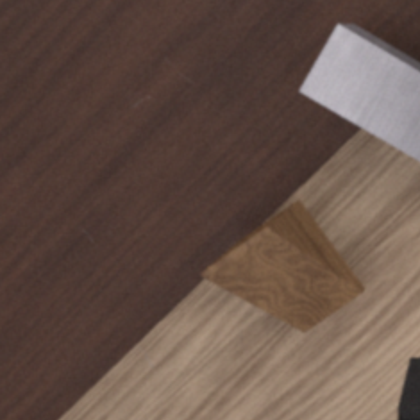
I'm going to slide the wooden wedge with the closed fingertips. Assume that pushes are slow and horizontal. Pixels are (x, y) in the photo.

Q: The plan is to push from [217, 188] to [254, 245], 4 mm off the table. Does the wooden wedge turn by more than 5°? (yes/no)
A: yes
